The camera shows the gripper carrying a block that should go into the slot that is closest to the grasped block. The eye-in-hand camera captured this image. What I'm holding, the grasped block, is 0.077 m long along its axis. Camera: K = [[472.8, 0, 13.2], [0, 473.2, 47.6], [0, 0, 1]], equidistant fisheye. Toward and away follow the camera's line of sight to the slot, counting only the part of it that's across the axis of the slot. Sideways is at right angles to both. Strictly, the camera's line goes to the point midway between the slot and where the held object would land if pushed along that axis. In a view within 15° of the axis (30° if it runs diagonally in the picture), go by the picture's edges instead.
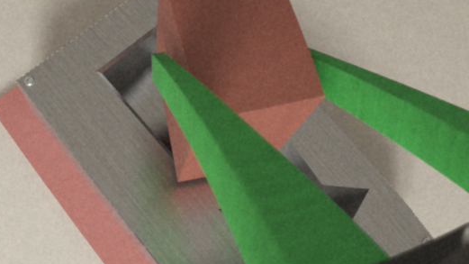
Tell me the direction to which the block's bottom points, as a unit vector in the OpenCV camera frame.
[0.24, 0.48, 0.84]

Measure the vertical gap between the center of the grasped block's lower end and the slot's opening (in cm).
0.78

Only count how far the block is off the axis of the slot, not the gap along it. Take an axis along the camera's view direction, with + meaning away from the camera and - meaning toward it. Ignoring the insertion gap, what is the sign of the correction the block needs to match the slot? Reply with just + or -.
+

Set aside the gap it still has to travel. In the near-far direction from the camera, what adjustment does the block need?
Move it farther from the camera.

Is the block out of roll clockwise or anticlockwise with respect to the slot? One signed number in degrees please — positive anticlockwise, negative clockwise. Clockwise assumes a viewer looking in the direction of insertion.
-30

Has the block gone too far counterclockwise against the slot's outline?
No

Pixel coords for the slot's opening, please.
(178, 88)

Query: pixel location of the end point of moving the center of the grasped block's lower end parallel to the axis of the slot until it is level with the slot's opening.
(206, 119)

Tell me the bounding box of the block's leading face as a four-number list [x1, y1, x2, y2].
[155, 51, 264, 182]

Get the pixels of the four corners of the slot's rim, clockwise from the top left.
(101, 71), (169, 19), (255, 105), (185, 167)

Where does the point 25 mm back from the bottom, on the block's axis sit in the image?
(217, 91)

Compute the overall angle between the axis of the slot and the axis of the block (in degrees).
1
